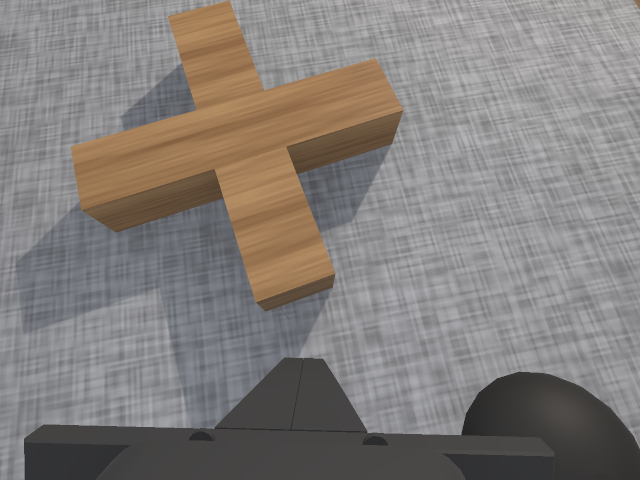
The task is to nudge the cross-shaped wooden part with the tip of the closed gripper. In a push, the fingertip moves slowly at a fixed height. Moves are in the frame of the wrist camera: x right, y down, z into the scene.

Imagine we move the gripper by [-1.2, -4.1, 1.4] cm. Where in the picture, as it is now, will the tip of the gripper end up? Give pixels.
[274, 253]

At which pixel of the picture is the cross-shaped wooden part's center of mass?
[246, 145]

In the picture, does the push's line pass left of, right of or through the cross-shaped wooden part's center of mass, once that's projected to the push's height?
Through it

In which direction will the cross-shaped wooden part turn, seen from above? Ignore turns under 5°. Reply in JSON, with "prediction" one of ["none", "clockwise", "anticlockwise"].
{"prediction": "none"}

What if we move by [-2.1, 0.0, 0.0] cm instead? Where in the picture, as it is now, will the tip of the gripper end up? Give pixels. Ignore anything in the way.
[247, 367]

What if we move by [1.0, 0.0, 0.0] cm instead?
[331, 367]
